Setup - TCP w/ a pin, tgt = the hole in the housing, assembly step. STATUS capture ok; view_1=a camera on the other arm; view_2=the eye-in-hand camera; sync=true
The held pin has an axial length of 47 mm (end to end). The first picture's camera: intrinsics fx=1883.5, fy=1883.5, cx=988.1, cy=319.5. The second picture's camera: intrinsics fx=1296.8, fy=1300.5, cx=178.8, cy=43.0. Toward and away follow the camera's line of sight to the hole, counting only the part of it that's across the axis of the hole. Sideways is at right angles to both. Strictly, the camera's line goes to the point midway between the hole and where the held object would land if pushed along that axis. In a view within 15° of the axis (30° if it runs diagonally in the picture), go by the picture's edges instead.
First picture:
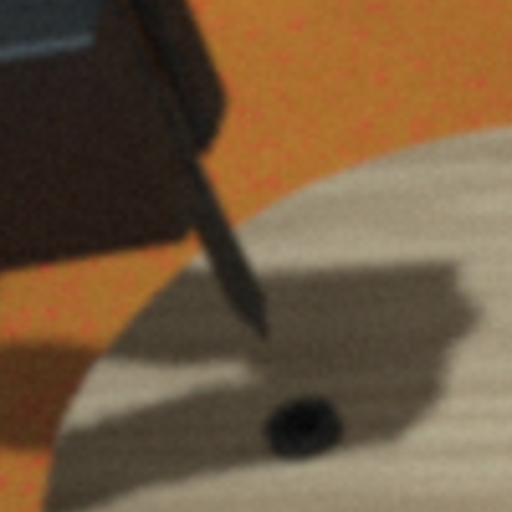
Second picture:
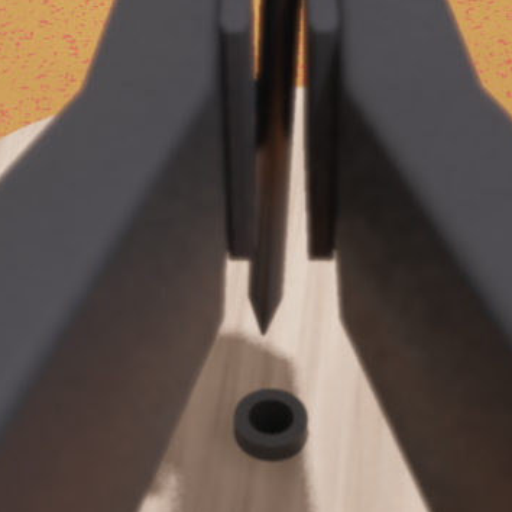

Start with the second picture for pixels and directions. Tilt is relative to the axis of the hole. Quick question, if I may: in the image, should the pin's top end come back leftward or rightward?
It should come back 2° leftward.
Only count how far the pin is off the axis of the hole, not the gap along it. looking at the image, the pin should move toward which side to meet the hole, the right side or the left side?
the right side
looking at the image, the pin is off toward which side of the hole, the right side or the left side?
the left side
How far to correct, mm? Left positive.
-0.7 mm
